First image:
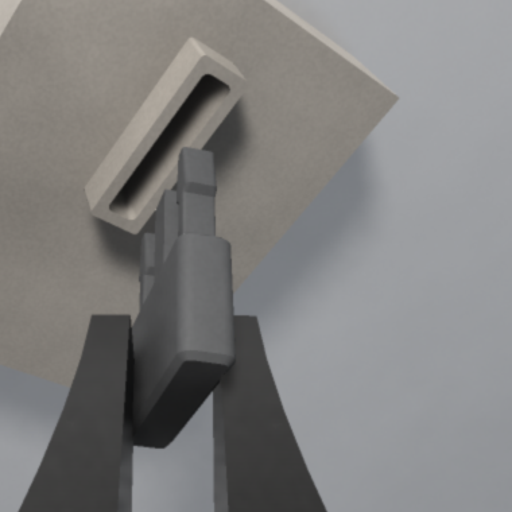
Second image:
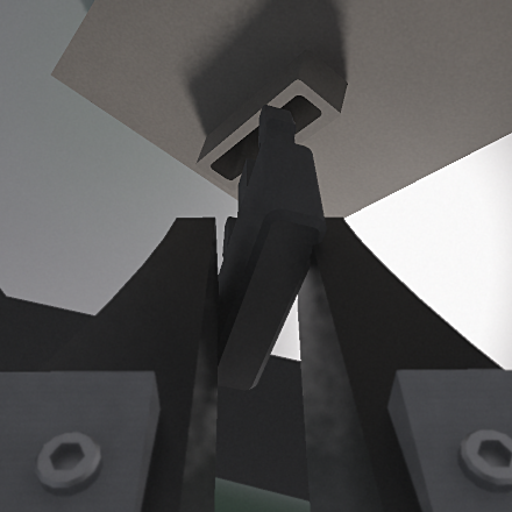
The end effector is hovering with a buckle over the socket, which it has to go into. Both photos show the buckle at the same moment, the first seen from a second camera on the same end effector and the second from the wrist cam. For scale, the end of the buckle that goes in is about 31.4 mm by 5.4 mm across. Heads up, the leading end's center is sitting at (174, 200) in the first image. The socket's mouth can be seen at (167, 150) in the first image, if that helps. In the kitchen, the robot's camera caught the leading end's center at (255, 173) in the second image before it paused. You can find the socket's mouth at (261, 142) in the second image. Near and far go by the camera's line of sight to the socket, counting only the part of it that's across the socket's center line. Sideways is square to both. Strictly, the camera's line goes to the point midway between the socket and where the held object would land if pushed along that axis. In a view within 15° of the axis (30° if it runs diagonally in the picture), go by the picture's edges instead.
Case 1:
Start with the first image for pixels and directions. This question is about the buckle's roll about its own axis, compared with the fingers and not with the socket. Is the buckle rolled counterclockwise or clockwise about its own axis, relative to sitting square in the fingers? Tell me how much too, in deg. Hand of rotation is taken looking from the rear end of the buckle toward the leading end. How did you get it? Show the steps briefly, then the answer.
Across its leading end, its midline runs from (160, 197) to (189, 202)
Square in the fingers, that would run from (159, 200) to (189, 200)
So it's rolled about 16° clockwise
Final answer: clockwise, 16 degrees
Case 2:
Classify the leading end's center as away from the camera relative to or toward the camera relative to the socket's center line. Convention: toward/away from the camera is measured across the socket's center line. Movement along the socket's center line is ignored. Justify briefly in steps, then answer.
The first image: leading end at (174, 200), socket at (167, 150)
The second image: leading end at (255, 173), socket at (261, 142)
Let g be the gap along the axis, d the offset away from the first image's camera, and s the offset to the right in the first image
s ≈ -2.9 mm
In the first image it looks 8.4 mm out along the axis: 0.53 g + 0.85 d + 0.02 s = 8.4
In the second image it looks 6.0 mm out along the axis: 0.74 g - 0.56 d + 0.38 s = 6.0
Solving: g = 11.6 mm, d = 2.7 mm
Final answer: away
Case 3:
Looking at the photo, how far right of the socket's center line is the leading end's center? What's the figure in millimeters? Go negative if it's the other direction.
-2.9
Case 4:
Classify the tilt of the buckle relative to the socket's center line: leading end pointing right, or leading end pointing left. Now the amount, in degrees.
right, 20 degrees
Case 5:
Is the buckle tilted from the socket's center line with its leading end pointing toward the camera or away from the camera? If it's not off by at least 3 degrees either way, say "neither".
toward
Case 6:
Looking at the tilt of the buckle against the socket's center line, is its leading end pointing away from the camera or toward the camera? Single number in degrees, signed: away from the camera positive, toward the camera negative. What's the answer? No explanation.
-13
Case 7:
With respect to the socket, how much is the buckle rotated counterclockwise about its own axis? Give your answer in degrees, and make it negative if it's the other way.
23
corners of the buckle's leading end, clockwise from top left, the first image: (182, 146), (214, 152), (168, 245), (140, 241)
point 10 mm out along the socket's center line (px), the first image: (181, 177)
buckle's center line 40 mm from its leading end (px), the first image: (173, 409)
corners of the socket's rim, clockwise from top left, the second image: (208, 166), (299, 92), (324, 113), (230, 181)
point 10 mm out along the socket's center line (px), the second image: (249, 177)
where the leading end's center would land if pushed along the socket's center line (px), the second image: (269, 131)
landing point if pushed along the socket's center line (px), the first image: (159, 168)
